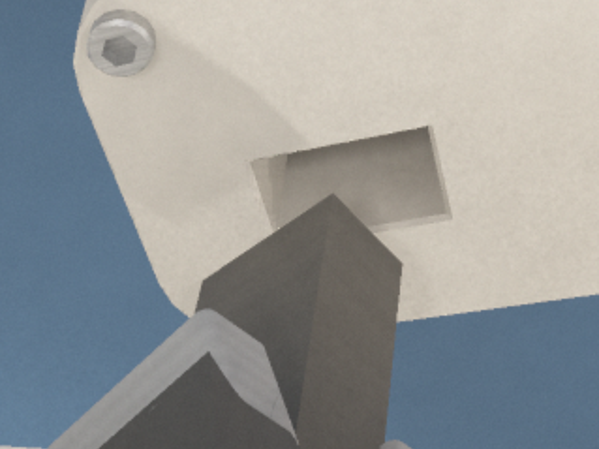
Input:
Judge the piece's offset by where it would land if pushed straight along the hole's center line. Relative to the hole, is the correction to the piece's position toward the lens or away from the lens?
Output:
Toward the lens

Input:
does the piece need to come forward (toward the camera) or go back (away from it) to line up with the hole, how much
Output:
forward, 2 mm

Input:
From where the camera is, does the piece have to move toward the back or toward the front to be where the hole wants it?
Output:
front

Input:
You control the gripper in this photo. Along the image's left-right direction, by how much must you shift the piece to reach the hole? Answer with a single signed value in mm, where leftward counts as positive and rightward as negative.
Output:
-3 mm

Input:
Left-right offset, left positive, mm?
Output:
3 mm

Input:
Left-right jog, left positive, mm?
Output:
-3 mm

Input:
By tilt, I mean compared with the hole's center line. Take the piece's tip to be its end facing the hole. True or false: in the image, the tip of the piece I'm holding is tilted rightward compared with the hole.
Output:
True

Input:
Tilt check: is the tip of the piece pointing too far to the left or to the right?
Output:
right

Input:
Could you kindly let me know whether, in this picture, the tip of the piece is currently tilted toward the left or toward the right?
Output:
The tip is tilted toward the right.

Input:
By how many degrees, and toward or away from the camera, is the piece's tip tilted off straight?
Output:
6 degrees, away from the camera.

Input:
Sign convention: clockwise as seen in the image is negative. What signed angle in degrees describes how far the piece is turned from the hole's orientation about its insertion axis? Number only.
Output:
27

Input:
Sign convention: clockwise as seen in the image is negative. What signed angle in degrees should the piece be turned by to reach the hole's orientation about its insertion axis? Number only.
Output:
-27
